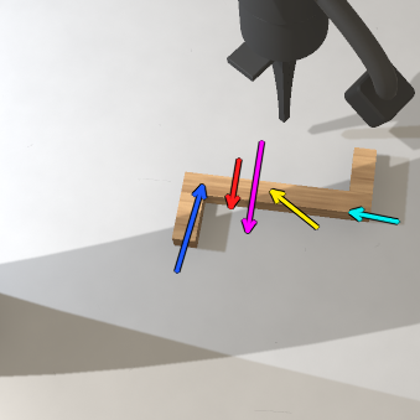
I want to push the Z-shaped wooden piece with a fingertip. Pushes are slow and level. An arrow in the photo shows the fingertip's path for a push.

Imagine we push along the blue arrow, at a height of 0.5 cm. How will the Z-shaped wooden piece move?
It slides, and turns clockwise by about 25° (seen from above).
